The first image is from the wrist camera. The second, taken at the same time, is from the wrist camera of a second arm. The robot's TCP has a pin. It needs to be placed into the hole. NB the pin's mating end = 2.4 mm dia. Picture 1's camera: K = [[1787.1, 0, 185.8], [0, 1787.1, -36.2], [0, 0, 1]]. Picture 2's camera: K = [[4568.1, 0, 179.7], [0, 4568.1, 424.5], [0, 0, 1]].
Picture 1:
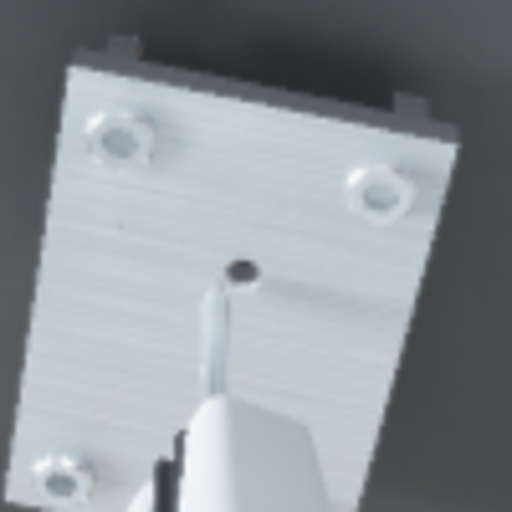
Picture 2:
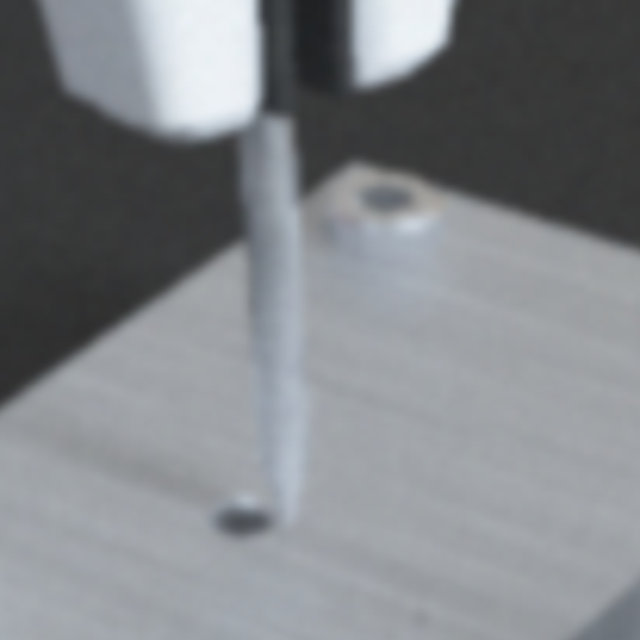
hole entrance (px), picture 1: (243, 274)
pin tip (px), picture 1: (217, 276)
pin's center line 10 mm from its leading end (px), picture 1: (215, 354)
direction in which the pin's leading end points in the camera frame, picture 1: [0.03, -0.53, 0.85]
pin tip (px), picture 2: (287, 522)
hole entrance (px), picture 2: (240, 517)
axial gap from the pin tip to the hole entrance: 0.2 mm
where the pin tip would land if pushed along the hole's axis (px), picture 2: (287, 525)
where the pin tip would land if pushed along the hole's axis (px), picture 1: (217, 275)
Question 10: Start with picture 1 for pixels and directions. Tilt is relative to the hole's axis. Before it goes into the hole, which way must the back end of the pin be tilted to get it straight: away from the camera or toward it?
The back end must be tilted 4° toward the camera.
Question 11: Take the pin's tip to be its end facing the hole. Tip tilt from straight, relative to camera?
4° toward the camera.
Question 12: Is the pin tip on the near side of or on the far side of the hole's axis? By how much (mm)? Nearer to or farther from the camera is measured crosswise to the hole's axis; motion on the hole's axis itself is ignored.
far side, 0.6 mm
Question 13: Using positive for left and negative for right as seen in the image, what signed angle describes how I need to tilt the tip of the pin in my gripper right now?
-6°
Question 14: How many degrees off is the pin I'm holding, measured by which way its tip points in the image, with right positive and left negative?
-6°
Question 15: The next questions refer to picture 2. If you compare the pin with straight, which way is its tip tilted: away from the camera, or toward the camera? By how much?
Toward the camera, 6 degrees
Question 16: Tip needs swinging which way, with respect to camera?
Away from the camera.
